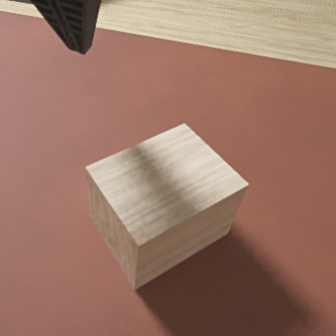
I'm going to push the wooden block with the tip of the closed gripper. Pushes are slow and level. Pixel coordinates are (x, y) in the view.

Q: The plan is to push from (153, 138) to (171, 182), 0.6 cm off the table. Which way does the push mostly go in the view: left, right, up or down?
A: down

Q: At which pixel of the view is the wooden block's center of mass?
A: (160, 202)

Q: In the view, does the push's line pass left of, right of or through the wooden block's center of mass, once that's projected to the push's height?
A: Right of it

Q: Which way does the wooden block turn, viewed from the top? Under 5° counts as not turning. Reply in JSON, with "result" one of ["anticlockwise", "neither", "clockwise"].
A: {"result": "clockwise"}
